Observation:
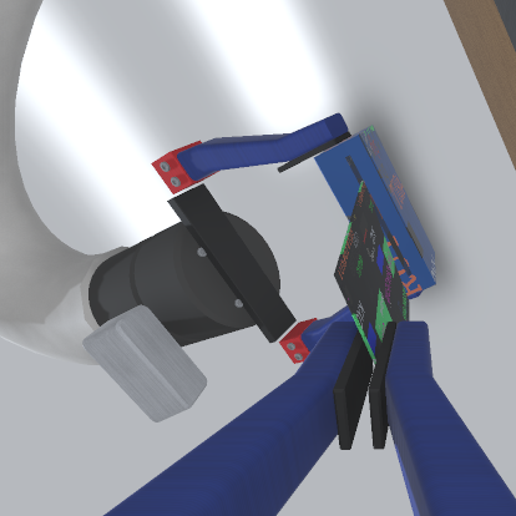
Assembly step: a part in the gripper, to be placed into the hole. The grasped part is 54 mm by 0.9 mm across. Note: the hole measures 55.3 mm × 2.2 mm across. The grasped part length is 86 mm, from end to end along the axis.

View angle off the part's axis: 21°
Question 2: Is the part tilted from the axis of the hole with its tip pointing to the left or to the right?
Left
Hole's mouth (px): (380, 219)
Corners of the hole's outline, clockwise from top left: (345, 157), (350, 155), (412, 273), (407, 275)
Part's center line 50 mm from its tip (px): (382, 302)
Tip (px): (387, 245)
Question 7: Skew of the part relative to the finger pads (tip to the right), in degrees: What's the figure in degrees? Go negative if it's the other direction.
-4
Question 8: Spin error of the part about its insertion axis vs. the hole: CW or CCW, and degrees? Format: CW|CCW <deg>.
CW 8
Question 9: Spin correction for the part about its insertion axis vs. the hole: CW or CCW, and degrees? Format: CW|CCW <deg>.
CCW 8
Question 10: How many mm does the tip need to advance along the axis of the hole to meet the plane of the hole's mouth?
Can't tell exactly when looking along the axis: probably 0 to 20 mm. A look from the side would help.
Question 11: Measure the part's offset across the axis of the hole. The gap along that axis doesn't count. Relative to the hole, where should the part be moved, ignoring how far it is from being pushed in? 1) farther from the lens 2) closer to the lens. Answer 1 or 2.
2
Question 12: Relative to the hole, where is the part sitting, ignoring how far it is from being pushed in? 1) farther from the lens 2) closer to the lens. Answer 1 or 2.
1
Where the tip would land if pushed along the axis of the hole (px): (389, 236)
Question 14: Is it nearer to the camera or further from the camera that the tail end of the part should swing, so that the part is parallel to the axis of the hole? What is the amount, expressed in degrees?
Nearer, 3°
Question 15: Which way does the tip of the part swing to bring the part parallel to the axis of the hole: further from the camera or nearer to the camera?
Further
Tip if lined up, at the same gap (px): (378, 227)
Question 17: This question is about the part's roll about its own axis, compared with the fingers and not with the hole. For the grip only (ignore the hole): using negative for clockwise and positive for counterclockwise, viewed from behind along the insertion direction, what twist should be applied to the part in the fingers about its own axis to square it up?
-16°
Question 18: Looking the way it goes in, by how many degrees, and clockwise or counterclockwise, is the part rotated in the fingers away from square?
It's rotated 16° counterclockwise away from square.
